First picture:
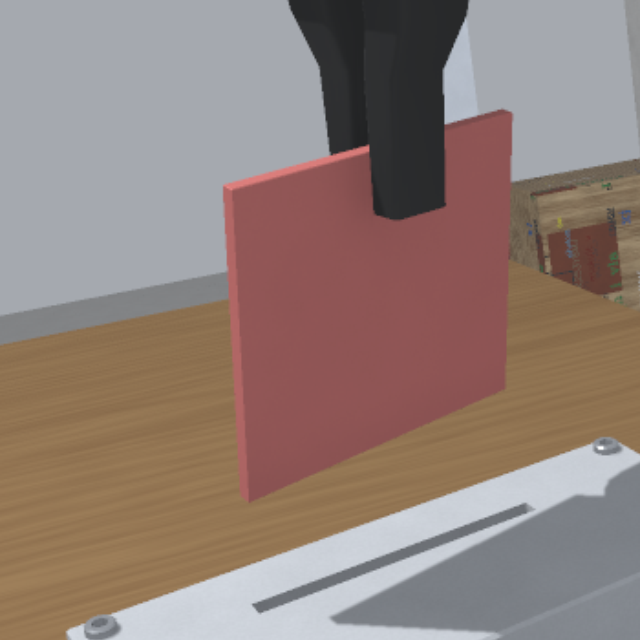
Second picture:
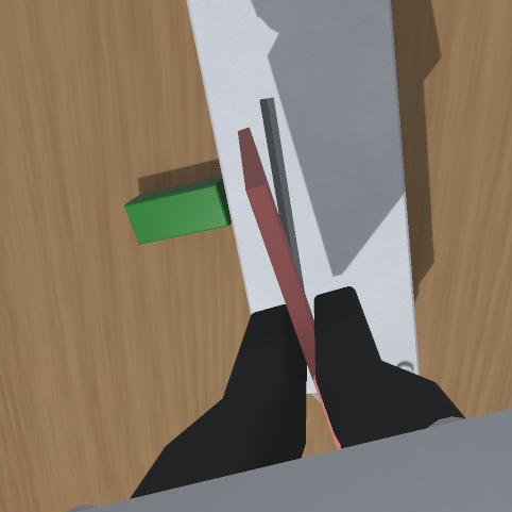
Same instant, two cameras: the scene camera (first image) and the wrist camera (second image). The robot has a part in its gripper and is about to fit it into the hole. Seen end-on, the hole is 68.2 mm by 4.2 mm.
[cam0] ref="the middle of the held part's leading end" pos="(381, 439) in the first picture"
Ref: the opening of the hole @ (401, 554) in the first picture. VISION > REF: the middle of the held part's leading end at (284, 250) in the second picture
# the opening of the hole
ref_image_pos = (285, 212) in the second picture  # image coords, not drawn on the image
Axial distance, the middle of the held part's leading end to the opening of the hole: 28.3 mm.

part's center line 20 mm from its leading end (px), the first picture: (380, 355)
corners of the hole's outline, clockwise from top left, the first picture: (251, 604), (525, 502), (536, 509), (259, 613)
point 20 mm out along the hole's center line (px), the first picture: (394, 470)
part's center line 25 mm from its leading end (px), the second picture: (294, 285)
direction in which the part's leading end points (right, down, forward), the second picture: [-0.11, -0.40, 0.91]
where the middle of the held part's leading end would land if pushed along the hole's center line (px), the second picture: (288, 220)
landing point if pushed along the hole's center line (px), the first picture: (391, 559)
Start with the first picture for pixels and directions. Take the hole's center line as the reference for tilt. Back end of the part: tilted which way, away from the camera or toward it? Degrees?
Toward the camera, 7°
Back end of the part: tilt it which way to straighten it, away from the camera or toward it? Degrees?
Away from the camera, 7°
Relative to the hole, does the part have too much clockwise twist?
No.
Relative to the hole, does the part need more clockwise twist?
Yes.
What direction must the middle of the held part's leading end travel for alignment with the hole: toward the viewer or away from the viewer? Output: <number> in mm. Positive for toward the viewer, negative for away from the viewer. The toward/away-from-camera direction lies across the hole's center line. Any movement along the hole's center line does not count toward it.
-1.7
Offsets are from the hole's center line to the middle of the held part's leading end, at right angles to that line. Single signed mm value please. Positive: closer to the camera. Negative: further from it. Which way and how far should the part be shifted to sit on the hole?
-1.7
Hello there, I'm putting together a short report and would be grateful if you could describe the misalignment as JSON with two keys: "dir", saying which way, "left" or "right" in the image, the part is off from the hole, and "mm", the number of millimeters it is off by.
{"dir": "left", "mm": 2.2}
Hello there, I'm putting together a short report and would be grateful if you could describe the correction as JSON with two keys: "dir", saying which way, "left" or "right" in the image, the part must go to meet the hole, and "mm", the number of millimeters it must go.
{"dir": "right", "mm": 2.2}
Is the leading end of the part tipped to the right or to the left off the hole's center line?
left
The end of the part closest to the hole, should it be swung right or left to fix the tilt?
It should be swung right.
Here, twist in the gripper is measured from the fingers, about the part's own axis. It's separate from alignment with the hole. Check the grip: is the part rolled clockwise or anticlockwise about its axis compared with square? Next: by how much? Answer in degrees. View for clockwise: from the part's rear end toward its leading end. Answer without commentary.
0 degrees
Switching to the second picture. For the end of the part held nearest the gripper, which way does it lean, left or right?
right
